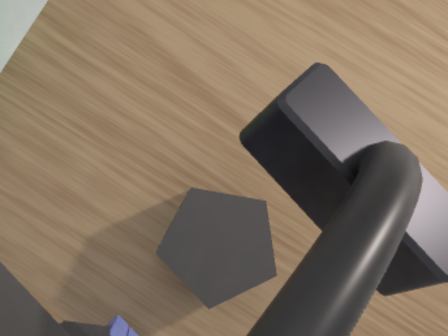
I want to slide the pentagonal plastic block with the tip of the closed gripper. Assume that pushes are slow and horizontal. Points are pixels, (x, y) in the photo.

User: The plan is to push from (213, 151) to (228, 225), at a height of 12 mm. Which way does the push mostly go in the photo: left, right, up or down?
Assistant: down

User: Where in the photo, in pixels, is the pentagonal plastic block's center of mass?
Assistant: (216, 243)

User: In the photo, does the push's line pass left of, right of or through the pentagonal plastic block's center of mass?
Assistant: Right of it

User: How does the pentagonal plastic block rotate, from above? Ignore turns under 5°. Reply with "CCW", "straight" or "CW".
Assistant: CW
